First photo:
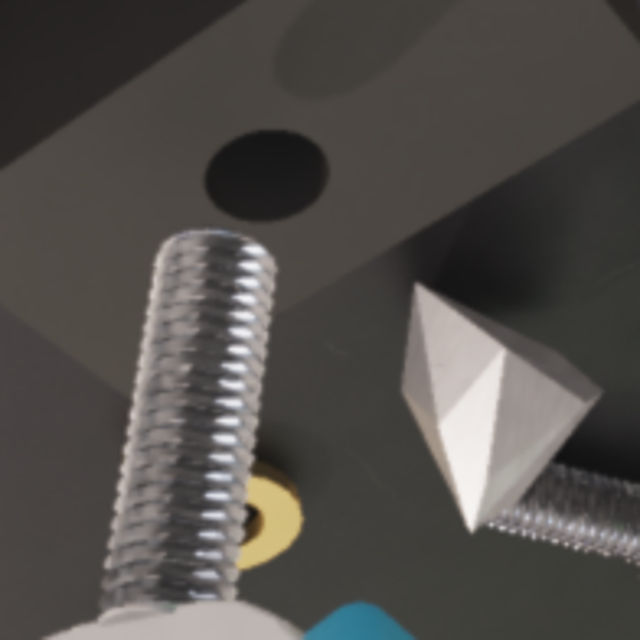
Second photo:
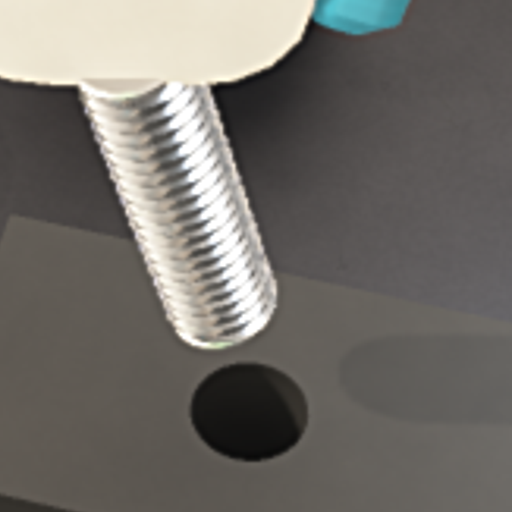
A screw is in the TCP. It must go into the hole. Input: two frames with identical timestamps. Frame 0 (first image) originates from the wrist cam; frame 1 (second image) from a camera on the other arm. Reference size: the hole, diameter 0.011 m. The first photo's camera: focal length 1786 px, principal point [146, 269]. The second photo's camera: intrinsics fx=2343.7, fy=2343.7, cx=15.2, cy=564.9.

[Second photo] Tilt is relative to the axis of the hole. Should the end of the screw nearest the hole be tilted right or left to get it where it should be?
left
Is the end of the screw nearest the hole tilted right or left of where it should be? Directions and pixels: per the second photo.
right
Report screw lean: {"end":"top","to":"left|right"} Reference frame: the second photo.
{"end":"top","to":"left"}
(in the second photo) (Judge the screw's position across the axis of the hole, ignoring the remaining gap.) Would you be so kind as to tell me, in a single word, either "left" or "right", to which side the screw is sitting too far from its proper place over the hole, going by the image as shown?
left
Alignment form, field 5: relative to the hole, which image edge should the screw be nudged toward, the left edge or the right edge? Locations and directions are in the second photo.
Right edge
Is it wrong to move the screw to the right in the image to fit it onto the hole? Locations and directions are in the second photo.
No
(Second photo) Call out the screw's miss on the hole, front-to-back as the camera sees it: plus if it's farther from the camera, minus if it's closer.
+4 mm
